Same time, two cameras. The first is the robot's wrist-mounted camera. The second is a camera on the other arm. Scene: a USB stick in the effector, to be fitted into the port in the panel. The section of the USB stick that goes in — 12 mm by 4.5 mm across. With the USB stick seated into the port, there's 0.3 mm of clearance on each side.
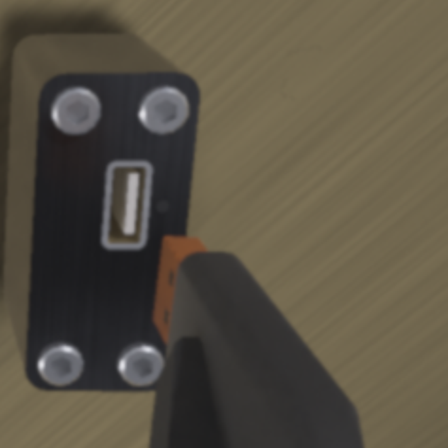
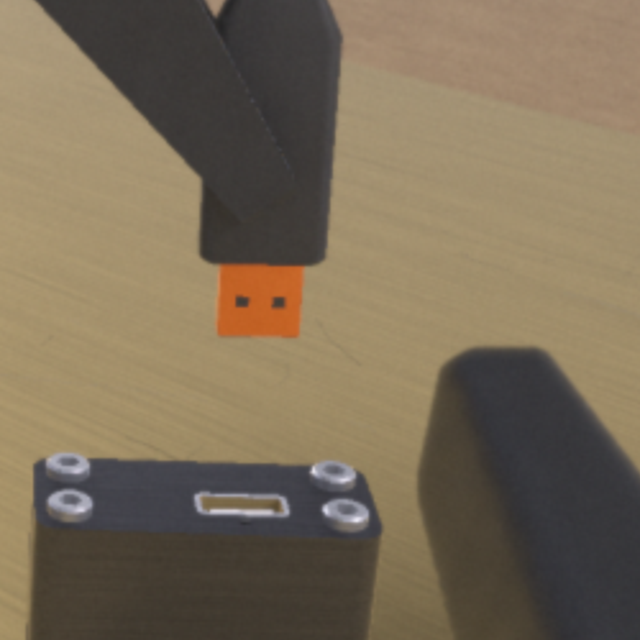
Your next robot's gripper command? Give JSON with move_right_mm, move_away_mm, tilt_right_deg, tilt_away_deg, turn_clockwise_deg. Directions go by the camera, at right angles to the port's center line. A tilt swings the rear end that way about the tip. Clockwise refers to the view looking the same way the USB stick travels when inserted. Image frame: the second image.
{"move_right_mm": 0.1, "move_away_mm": 0.0, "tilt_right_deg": 2, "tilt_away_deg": 0, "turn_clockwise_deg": -1}
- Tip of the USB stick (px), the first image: (175, 279)
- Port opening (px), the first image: (126, 205)
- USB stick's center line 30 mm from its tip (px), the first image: (248, 397)
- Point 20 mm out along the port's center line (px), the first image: (158, 252)
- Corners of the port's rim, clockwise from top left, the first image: (112, 166), (146, 166), (140, 243), (107, 243)
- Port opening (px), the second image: (241, 504)
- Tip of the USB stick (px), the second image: (257, 331)
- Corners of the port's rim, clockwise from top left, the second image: (199, 495), (280, 498), (284, 514), (202, 511)
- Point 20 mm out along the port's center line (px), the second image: (252, 388)
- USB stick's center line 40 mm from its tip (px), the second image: (272, 72)
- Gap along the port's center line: 29.4 mm
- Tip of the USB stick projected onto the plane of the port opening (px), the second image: (241, 504)
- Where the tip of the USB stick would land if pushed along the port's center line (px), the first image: (126, 205)
